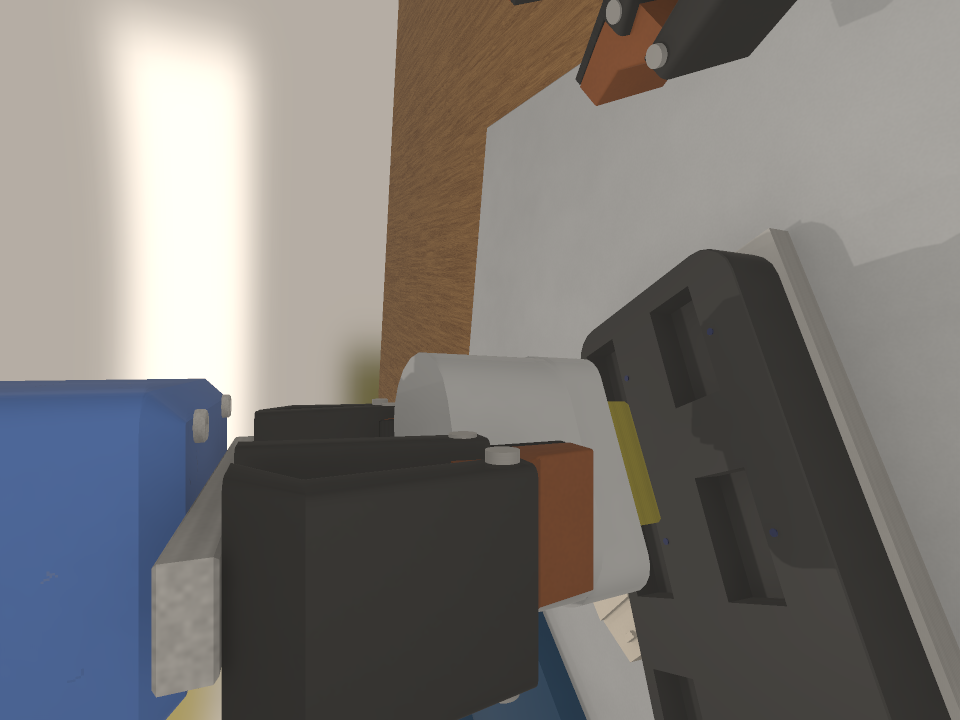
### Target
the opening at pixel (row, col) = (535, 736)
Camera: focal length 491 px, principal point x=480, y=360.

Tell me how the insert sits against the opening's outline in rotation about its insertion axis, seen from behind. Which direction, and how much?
Counterclockwise, 2 degrees

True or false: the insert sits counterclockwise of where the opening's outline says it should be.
True.

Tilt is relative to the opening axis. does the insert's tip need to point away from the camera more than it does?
no

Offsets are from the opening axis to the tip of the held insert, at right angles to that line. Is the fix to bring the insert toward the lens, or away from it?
Toward the lens, 4.9 mm.

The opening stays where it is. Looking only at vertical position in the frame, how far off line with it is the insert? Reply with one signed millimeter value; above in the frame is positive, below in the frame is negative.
+20.5 mm

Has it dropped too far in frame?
No

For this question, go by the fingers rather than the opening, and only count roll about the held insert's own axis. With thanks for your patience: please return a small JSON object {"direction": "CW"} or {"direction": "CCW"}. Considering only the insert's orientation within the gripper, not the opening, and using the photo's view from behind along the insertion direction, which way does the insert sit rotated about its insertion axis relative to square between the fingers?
{"direction": "CCW"}
